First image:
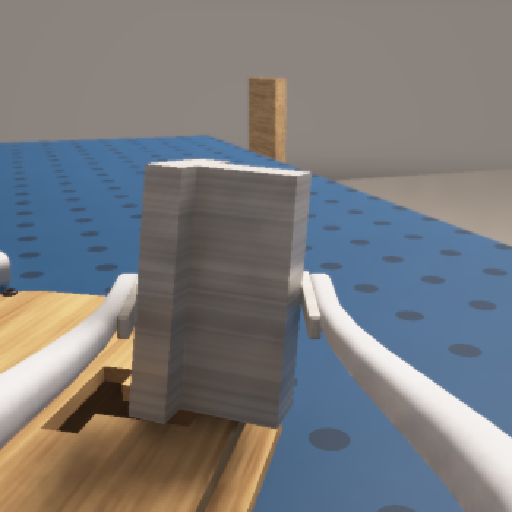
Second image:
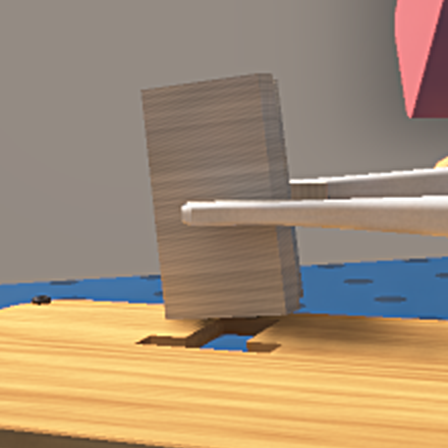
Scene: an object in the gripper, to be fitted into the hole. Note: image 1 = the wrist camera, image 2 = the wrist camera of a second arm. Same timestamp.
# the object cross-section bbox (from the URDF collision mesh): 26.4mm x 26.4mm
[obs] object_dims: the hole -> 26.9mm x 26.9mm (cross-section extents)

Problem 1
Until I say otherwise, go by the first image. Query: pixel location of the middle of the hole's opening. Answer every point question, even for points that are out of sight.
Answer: (135, 402)

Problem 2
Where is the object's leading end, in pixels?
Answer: (220, 403)

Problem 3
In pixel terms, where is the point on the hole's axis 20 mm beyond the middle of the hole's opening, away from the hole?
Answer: (133, 306)

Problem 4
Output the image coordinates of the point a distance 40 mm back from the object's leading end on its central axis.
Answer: (235, 201)

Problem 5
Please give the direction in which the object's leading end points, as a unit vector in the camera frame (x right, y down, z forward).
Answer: [-0.08, 1.00, 0.06]

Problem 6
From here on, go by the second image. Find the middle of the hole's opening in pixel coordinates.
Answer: (226, 332)

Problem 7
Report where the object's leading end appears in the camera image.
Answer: (252, 307)

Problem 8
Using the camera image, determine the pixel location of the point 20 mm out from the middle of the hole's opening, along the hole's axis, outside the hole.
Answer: (222, 228)

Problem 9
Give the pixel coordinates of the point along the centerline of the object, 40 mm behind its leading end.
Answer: (229, 113)

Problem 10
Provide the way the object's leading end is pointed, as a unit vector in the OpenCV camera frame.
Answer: [0.11, 0.99, -0.13]

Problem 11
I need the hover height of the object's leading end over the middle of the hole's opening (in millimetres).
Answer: 1 mm

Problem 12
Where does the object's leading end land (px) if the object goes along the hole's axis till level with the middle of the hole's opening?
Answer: (252, 314)

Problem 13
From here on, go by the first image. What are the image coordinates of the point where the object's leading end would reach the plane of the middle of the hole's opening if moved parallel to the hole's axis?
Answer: (220, 409)

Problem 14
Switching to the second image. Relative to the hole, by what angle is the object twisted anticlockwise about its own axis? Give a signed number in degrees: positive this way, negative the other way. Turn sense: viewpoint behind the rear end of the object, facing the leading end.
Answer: -4

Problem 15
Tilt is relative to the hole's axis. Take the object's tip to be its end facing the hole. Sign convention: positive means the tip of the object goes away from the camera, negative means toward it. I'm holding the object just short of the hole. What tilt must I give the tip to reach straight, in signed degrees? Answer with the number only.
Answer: 5

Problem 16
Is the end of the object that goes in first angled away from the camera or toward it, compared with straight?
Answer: toward

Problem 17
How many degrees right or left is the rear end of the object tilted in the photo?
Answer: 4° left.

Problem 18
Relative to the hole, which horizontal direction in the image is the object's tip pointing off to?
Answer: Right

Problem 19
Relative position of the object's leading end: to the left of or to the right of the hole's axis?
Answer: Right

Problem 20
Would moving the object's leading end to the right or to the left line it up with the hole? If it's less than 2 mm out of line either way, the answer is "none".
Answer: Left

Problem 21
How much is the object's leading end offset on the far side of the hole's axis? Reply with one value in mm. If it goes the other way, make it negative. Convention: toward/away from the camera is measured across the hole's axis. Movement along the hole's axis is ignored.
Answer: 17

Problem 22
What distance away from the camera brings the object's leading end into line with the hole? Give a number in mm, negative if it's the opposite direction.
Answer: -17
